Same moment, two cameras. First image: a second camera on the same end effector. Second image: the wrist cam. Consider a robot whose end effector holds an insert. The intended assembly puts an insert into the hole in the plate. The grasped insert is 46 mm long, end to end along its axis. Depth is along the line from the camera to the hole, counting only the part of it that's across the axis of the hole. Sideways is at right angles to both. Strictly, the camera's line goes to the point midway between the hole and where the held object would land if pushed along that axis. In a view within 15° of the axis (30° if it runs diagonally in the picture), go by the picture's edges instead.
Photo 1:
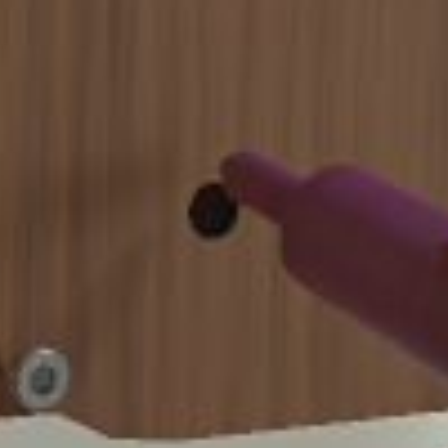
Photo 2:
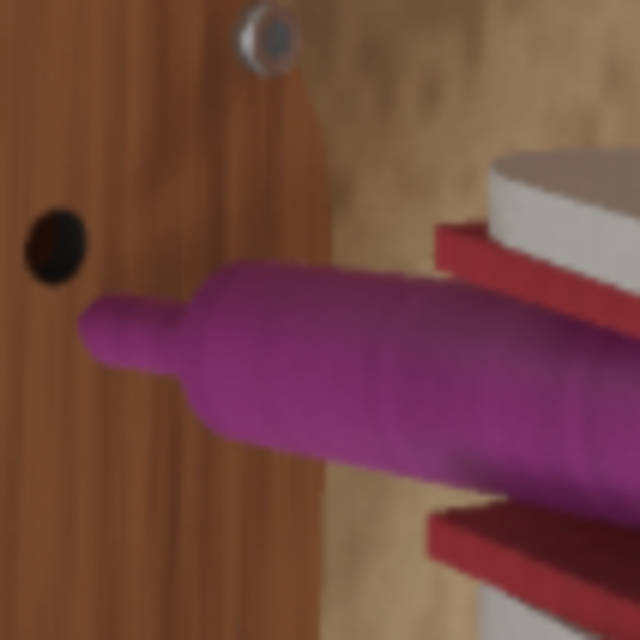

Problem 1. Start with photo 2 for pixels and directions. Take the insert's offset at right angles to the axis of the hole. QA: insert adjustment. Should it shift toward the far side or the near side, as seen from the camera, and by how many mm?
Near side, 1.6 mm

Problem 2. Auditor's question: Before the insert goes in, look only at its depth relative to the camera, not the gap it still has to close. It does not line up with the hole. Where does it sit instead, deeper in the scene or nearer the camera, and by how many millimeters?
Deeper in the scene, 1.6 mm

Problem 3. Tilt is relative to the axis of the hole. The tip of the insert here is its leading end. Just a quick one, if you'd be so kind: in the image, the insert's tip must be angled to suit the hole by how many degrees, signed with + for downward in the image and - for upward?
-7°

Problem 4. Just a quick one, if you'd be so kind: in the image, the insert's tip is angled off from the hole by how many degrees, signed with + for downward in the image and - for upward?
+7°

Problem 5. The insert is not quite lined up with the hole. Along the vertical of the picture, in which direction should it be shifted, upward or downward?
Upward

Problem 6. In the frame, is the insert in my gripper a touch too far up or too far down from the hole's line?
down

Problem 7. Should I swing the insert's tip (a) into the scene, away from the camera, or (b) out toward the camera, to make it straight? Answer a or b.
b
